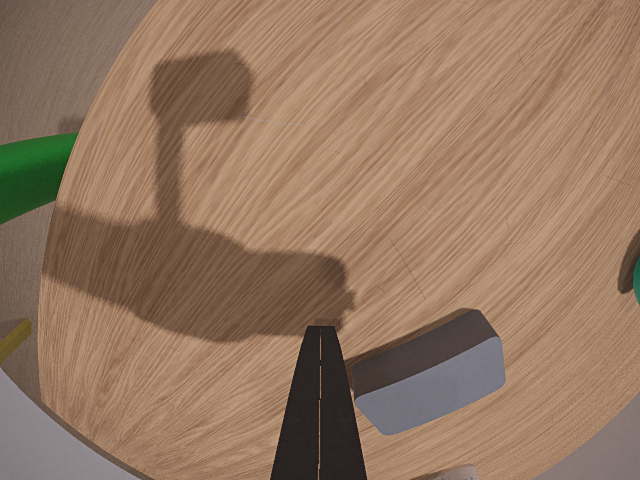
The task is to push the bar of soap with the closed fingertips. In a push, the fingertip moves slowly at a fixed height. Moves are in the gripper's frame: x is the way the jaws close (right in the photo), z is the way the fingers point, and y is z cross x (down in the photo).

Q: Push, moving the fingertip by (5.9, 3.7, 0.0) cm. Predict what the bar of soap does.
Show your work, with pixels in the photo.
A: The push goes from (320, 332) to (417, 375).
In the photo, it goes mostly right.
The center of mass is at (432, 379).
The push's line passes through the center of mass.
Pushing right, through the center of mass, slides it with almost no turn.
Answer: It slides along with almost no turn.
